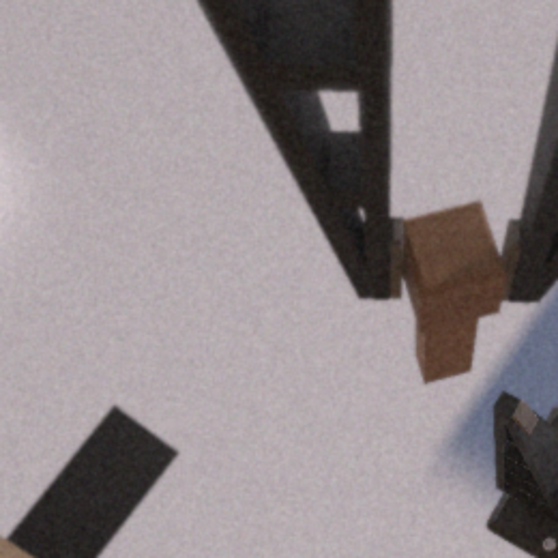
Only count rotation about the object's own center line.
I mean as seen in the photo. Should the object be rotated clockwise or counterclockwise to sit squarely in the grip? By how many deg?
16 degrees clockwise
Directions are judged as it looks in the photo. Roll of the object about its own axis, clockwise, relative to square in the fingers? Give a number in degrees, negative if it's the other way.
-16
